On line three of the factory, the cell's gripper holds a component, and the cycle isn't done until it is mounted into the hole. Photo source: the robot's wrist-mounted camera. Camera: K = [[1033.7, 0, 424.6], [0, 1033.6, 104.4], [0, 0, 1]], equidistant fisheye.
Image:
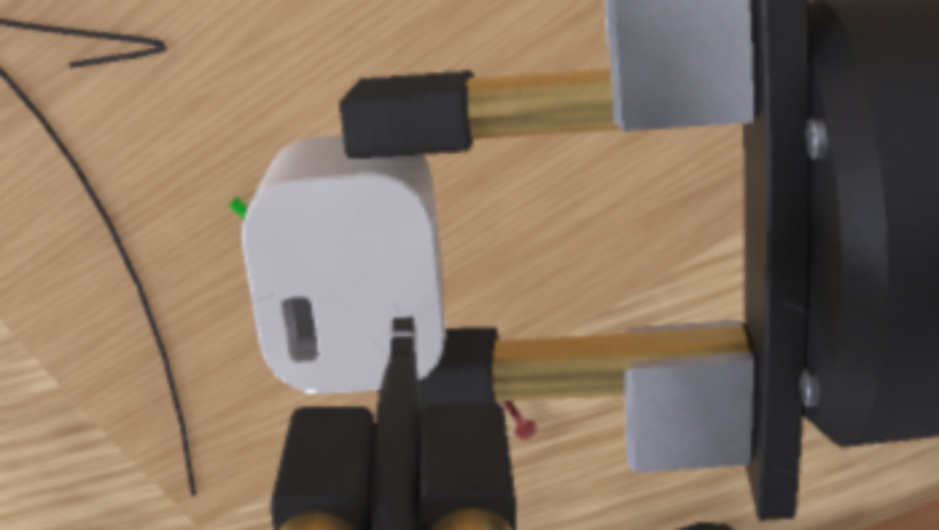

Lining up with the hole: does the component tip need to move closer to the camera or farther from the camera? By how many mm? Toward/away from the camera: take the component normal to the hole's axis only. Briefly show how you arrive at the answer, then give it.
Tip at (404, 345), hole at (300, 330)
Gap along the axis ≈ 7.7 mm
Pushed straight in, it lands at (406, 319)
Its miss has a component of 27.6 px closer to the camera
Scale that way ≈ 6.77 px/mm
Offset = 27.6 / 6.77 = 4.1 mm
=> 4.1 mm farther

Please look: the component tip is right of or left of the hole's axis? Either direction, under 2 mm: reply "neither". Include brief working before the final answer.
Tip at (404, 345), hole at (300, 330)
Gap along the axis ≈ 7.7 mm
Pushed straight in, it lands at (406, 319)
Its miss has a component of 102.4 px right
Scale that way ≈ 7.59 px/mm
Offset = 102.4 / 7.59 = 13.5 mm
=> Right

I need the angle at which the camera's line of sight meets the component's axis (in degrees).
27

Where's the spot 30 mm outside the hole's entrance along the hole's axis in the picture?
(269, 451)

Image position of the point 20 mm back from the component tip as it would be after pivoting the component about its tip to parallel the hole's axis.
(401, 428)

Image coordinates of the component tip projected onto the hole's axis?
(293, 356)

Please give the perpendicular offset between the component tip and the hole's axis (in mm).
14.1
